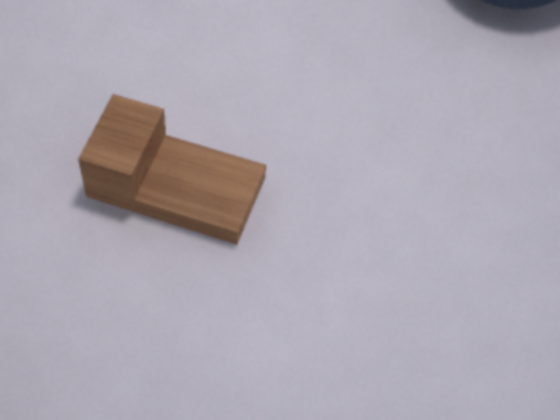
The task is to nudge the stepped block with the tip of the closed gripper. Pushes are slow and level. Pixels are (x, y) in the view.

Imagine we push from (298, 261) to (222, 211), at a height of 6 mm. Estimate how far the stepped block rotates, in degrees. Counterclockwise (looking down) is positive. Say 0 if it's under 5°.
0
